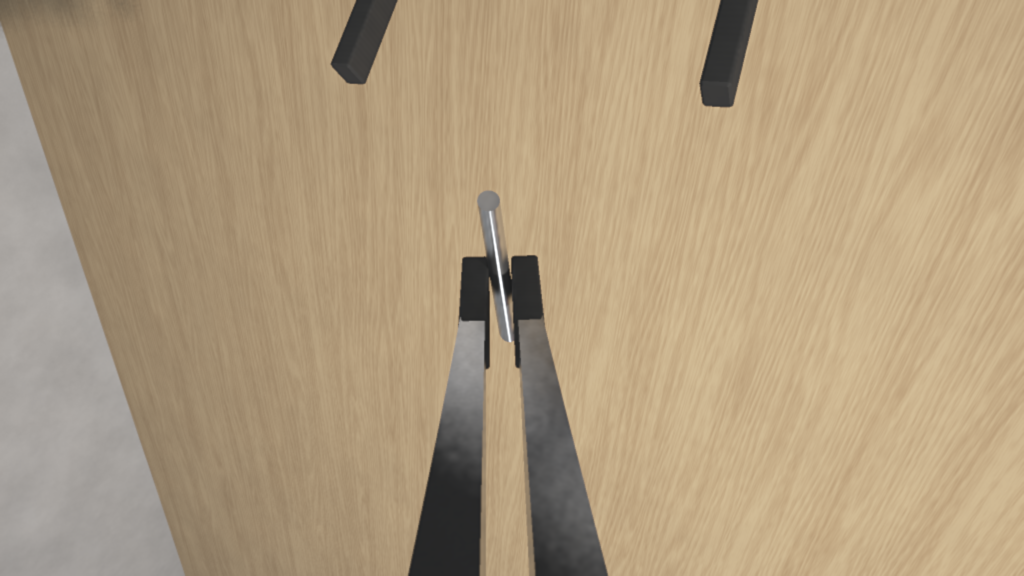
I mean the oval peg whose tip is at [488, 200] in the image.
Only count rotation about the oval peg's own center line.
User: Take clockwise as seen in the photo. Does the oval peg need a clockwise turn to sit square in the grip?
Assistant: Yes
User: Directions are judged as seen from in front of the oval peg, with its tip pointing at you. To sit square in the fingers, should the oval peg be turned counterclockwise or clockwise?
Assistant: Clockwise
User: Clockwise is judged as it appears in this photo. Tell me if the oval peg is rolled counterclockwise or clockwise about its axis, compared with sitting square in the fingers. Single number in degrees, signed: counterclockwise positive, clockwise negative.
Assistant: 5.6
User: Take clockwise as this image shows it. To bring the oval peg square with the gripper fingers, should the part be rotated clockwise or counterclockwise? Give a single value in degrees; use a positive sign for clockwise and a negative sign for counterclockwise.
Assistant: 5.6
